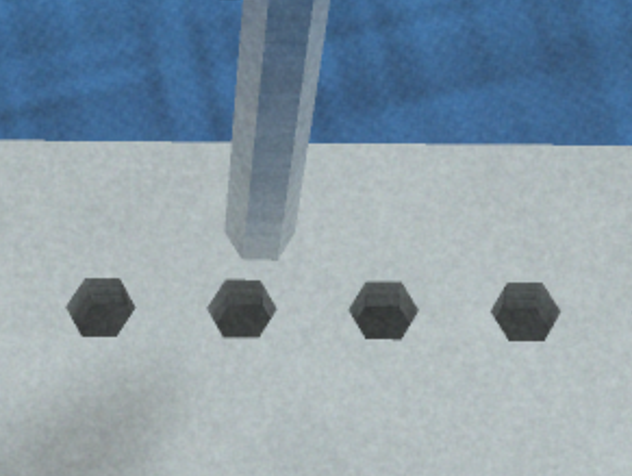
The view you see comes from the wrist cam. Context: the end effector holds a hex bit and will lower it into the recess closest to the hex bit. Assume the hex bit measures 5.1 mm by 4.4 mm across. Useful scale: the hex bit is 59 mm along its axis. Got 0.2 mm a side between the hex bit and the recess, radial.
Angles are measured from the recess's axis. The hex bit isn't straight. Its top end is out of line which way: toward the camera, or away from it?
away

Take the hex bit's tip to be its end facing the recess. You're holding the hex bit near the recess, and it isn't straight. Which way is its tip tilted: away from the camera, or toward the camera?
toward

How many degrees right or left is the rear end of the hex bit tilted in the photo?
5° right.

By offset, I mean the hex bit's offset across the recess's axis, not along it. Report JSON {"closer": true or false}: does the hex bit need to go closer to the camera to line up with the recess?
{"closer": true}

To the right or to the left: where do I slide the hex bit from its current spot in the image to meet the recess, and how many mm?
To the left, 2 mm

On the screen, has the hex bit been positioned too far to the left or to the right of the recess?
It has been positioned too far to the right.
